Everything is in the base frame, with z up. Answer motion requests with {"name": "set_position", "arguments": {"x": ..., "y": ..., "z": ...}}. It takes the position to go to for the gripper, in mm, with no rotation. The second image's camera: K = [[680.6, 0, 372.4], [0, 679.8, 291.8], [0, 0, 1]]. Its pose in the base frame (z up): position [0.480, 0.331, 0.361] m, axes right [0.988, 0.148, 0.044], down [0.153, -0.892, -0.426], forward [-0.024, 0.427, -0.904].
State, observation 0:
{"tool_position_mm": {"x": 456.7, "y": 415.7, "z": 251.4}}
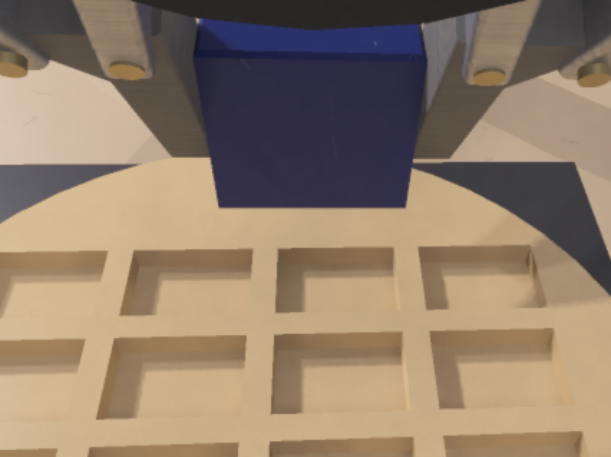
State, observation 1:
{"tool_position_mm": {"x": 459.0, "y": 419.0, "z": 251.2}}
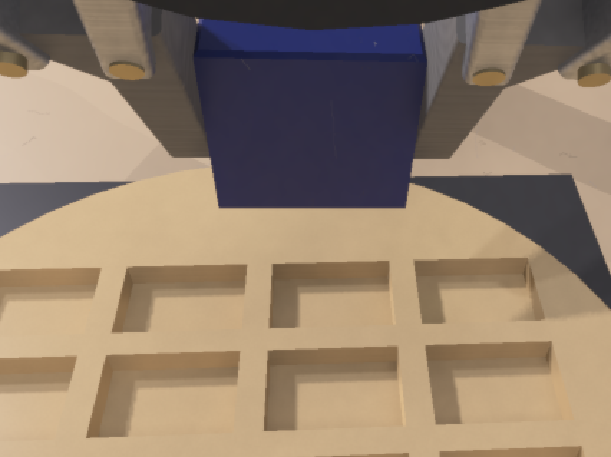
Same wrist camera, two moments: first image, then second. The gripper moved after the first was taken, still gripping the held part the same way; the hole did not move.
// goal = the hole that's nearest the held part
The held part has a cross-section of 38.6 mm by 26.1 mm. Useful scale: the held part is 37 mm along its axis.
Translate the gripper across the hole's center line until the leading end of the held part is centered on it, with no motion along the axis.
{"name": "set_position", "arguments": {"x": 463.1, "y": 415.7, "z": 252.3}}
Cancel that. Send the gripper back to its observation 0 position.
{"name": "set_position", "arguments": {"x": 456.7, "y": 415.7, "z": 251.4}}
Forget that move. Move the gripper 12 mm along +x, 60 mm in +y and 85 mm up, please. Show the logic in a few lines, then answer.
Now at {"x": 459.0, "y": 419.0, "z": 251.2}
Move by {"x": 12.0, "y": 60.0, "z": 85.0}
x: 459.0 + 12.0 = 471.0
y: 419.0 + 60.0 = 479.0
z: 251.2 + 85.0 = 336.2
Answer: {"name": "set_position", "arguments": {"x": 471.0, "y": 479.0, "z": 336.2}}
